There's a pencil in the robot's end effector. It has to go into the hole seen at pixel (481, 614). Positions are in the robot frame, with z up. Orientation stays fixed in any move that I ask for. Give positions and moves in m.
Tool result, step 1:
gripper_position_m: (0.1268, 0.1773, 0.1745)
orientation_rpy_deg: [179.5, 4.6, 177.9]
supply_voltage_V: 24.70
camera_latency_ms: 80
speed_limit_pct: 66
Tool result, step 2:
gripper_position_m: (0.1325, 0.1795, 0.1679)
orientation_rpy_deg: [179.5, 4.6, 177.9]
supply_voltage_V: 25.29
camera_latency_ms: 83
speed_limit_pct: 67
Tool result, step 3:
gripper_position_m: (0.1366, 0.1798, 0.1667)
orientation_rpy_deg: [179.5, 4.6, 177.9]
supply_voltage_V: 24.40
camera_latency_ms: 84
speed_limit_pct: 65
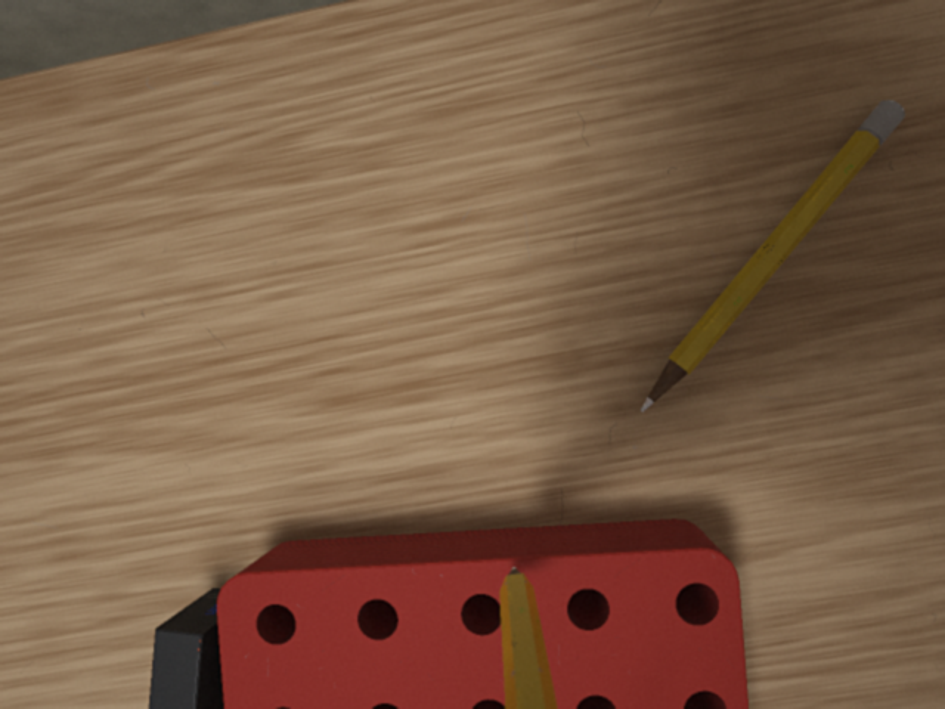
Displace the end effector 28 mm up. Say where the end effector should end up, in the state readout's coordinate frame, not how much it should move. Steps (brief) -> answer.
Now at (0.1366, 0.1798, 0.1667)
Move by (0.0000, 0.0000, 0.0280)
x: 0.1366 + 0.0000 = 0.1366
y: 0.1798 + 0.0000 = 0.1798
z: 0.1667 + 0.0280 = 0.1947
=> (0.1366, 0.1798, 0.1947)
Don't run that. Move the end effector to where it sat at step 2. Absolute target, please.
(0.1325, 0.1795, 0.1679)
